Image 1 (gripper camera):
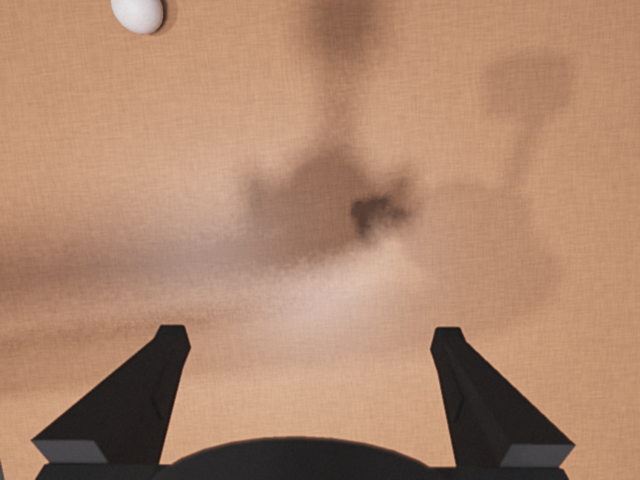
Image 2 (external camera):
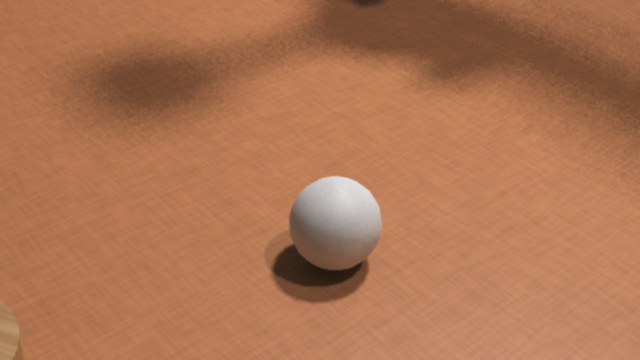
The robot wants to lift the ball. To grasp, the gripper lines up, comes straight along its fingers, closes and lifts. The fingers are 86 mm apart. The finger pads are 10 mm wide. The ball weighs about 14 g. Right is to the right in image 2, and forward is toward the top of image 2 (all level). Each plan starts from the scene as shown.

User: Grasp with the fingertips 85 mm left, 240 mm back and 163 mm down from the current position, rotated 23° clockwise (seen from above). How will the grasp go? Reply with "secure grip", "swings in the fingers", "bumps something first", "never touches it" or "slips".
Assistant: slips

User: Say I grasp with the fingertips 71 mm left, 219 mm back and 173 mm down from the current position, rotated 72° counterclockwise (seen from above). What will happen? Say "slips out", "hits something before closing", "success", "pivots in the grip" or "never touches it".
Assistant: success
